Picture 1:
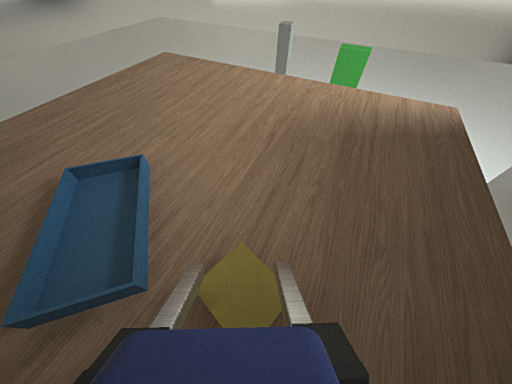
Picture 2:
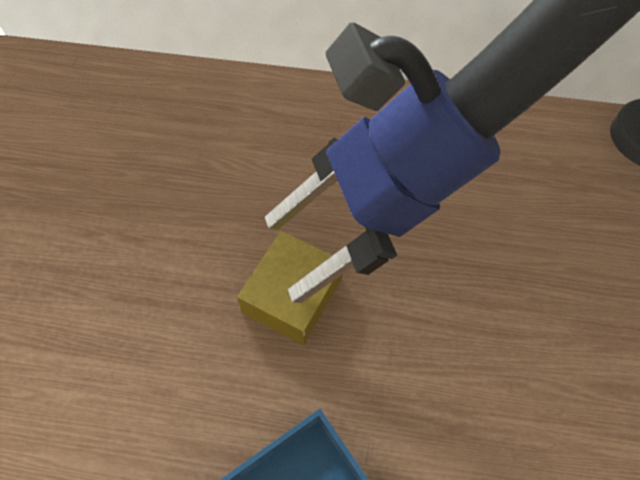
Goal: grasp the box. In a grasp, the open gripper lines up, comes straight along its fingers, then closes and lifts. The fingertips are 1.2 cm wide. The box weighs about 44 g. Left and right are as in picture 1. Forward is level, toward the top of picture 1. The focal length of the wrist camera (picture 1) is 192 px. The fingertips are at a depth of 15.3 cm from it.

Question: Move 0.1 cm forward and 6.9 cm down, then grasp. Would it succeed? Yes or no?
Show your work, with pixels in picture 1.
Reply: Open fingertips: (217, 288) and (268, 287)
Their height above the table: 1.2 cm
Way in: a finger hits the box at (274, 320).
Answer: No

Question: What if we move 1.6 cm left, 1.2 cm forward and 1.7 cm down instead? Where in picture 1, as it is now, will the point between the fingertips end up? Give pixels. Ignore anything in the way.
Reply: (223, 261)

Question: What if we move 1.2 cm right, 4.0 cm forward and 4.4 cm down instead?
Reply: (254, 243)
